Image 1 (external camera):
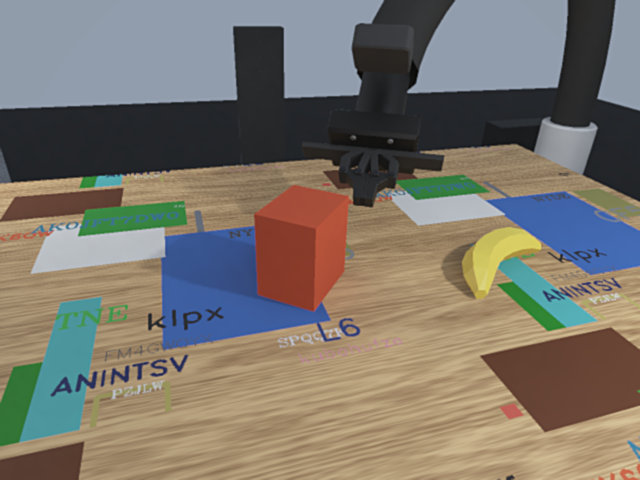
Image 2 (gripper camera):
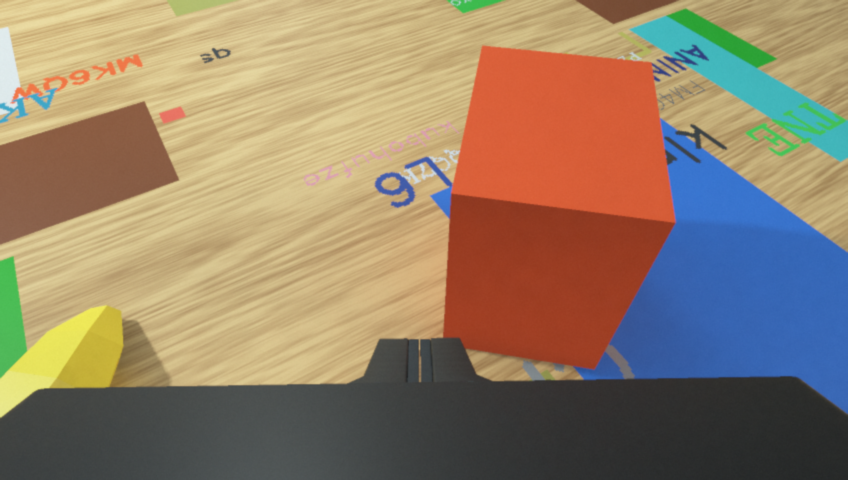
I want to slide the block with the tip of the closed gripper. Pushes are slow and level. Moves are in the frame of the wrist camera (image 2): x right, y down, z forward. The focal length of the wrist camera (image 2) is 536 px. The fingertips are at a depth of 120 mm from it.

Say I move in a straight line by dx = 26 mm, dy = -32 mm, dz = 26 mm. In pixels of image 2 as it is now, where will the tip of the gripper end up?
[515, 227]

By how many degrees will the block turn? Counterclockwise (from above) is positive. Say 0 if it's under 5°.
0

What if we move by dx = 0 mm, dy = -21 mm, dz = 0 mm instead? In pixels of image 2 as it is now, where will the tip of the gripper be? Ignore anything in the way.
[419, 275]

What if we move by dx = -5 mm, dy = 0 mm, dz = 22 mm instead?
[400, 349]

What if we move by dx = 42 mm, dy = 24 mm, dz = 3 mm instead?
[601, 468]
